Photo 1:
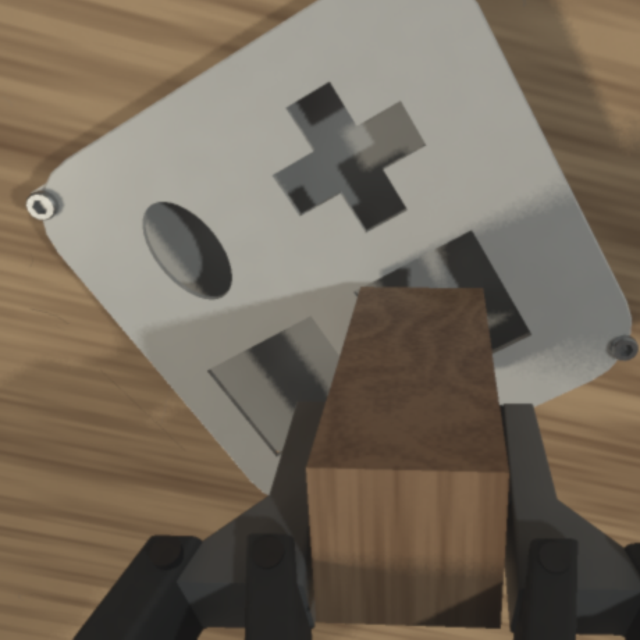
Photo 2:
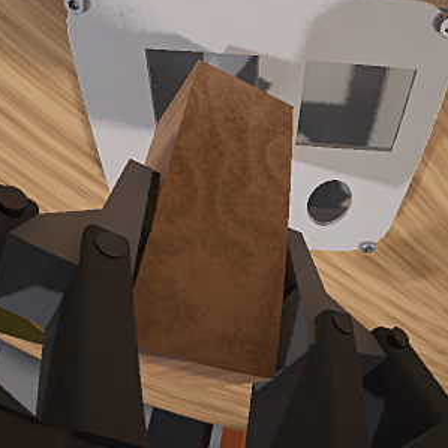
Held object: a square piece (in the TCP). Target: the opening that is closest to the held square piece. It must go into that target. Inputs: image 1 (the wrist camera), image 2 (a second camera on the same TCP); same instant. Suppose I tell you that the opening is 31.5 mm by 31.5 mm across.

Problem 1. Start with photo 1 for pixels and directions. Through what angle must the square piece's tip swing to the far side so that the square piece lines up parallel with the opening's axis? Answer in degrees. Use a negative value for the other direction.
-4
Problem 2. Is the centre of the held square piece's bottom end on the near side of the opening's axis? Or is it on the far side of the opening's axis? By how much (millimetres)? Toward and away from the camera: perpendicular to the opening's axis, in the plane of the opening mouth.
far side, 3.4 mm
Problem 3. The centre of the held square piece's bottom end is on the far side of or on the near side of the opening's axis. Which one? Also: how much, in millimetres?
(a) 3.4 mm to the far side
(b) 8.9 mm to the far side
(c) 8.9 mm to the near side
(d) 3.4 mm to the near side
a
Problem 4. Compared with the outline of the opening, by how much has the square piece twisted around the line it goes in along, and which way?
Clockwise, 29°.
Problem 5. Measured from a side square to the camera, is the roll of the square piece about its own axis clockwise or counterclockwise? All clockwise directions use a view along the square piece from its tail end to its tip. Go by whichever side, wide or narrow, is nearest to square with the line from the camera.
counterclockwise
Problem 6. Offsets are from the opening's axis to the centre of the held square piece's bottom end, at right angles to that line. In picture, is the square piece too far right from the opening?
No
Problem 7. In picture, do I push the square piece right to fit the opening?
Yes
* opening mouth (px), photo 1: (444,313)
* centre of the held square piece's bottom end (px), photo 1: (421,342)
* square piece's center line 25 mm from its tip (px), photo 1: (417,398)
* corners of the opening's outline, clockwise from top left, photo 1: (353,291), (471,229), (532,334), (419,389)
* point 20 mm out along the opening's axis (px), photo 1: (448,357)
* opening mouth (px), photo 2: (203,98)
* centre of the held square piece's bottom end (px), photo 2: (222,115)
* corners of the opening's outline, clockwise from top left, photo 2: (144,48), (259,55), (255,142), (156,133)
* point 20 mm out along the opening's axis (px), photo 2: (188,146)
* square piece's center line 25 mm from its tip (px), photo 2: (207,190)
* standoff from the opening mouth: 7.3 mm
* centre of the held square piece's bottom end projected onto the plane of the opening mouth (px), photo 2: (226,98)
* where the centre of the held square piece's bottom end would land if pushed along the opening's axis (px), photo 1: (420,327)
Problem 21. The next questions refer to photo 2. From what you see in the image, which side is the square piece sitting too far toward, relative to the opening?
The right
